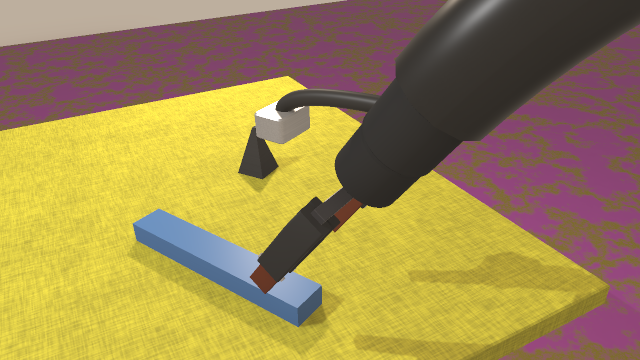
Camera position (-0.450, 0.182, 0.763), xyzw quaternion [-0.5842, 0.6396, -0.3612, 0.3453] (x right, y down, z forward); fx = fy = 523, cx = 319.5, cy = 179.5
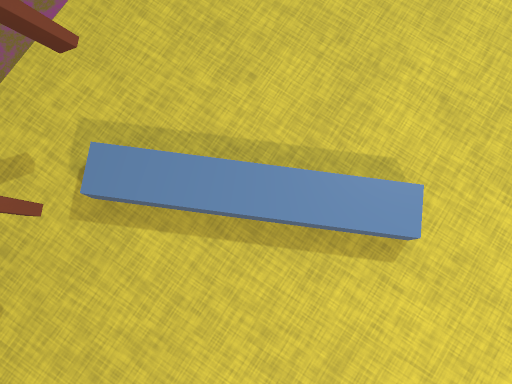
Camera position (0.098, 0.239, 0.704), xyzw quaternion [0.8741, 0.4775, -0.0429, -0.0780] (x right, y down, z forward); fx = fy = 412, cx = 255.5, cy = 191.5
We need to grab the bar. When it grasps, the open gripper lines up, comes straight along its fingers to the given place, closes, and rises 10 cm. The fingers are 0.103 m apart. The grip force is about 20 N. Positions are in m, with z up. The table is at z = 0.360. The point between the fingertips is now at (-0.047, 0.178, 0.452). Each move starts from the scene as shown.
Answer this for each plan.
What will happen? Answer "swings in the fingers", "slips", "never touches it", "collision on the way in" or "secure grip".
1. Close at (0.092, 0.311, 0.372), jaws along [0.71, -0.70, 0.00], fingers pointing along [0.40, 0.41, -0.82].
secure grip
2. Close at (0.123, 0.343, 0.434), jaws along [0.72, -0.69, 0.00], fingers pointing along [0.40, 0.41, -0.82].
never touches it
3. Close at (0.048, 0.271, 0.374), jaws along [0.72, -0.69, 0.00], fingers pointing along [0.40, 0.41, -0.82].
secure grip
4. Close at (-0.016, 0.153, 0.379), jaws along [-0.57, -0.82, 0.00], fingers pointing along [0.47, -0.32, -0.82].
collision on the way in
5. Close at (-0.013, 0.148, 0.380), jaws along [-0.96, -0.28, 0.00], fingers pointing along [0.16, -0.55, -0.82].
slips
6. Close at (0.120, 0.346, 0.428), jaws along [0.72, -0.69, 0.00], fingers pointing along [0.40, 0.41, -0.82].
never touches it
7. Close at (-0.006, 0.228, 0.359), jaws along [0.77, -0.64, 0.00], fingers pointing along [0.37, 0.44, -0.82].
collision on the way in
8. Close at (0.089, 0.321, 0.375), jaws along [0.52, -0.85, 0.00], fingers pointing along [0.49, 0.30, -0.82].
swings in the fingers
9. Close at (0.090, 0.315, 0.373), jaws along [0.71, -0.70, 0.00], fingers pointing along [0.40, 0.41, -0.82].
secure grip
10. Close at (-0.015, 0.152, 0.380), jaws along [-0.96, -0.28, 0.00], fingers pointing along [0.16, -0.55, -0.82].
slips
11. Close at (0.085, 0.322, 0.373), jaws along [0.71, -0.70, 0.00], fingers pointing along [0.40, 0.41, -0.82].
secure grip
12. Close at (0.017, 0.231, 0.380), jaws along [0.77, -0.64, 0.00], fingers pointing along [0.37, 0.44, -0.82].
secure grip
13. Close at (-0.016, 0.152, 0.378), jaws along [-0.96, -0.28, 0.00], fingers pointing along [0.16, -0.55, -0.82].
slips
